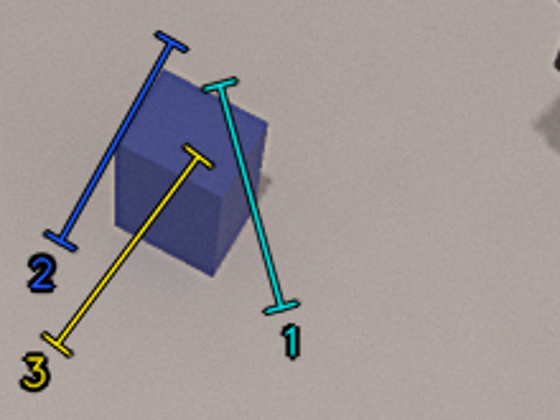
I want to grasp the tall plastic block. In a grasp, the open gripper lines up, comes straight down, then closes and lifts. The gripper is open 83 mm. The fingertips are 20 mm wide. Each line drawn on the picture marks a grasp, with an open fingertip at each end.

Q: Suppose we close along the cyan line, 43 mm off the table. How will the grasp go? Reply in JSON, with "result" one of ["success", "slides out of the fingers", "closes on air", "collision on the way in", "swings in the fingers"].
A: {"result": "slides out of the fingers"}
